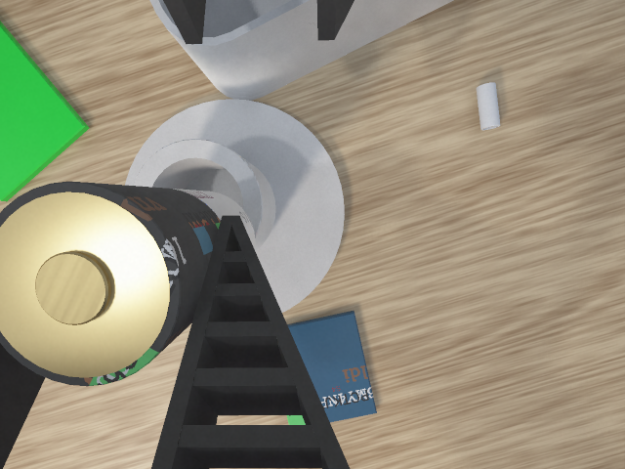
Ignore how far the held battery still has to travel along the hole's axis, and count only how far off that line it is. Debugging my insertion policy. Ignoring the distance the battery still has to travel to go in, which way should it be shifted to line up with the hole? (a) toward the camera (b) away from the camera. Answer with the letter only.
b
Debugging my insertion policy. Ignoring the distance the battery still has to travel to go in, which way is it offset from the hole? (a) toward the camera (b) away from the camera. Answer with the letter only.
a
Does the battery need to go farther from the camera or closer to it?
Farther from the camera, by 7.2 mm.
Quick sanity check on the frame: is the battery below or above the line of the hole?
Below
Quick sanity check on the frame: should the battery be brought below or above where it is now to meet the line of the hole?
Above
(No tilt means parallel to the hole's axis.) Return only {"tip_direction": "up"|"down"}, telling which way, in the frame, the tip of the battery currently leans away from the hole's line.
{"tip_direction": "up"}
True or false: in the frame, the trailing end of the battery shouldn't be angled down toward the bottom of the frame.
True
